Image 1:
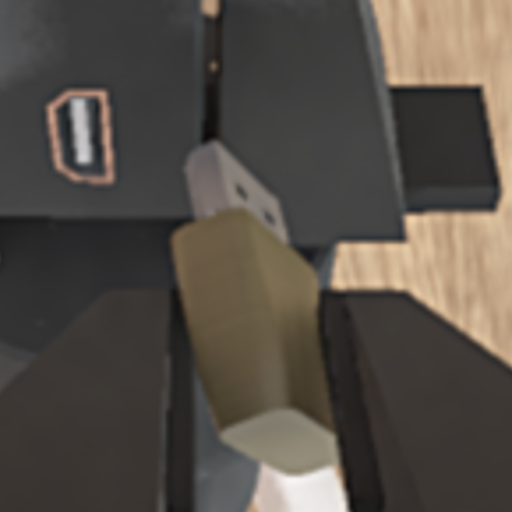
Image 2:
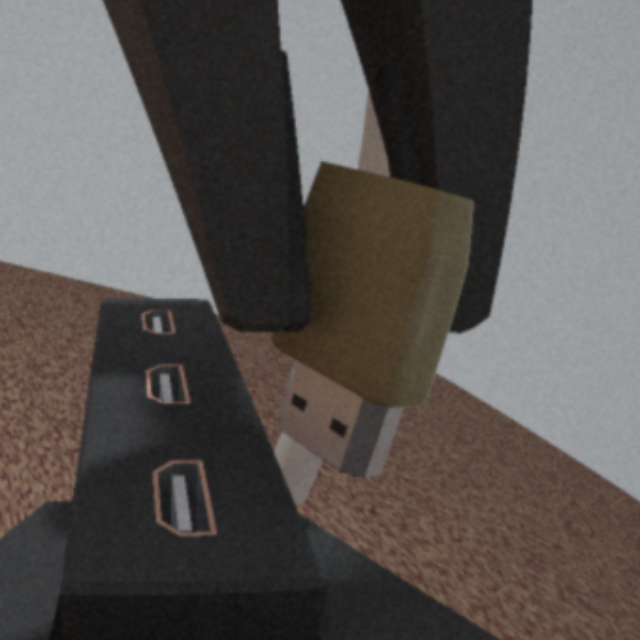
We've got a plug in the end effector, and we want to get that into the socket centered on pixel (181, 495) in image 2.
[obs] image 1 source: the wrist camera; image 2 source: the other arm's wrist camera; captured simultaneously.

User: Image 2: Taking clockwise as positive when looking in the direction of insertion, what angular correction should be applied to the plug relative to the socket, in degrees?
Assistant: 29.4°
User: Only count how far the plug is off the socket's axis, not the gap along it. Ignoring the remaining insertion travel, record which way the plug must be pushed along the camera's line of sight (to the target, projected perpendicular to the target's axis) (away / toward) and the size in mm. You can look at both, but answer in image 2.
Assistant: Toward, 4 mm
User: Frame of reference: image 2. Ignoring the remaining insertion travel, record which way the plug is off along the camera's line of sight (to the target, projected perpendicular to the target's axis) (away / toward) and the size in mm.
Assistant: Away, 4 mm
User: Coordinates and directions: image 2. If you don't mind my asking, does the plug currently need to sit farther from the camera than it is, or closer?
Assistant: closer
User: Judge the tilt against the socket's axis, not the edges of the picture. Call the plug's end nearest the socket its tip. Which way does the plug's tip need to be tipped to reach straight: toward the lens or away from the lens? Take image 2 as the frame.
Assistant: Away from the lens, by 2.6°.
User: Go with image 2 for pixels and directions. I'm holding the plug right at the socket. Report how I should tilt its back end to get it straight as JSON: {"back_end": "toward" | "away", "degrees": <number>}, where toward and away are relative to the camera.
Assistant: {"back_end": "toward", "degrees": 2.6}
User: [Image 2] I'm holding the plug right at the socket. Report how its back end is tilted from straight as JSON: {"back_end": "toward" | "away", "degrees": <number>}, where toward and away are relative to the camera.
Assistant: {"back_end": "away", "degrees": 2.6}
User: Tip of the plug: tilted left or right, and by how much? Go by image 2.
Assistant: Left by 9.6°
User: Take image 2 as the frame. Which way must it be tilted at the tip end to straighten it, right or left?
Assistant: right
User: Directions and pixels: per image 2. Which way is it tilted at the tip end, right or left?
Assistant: left
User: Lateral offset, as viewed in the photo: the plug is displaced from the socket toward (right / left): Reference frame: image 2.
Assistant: Right
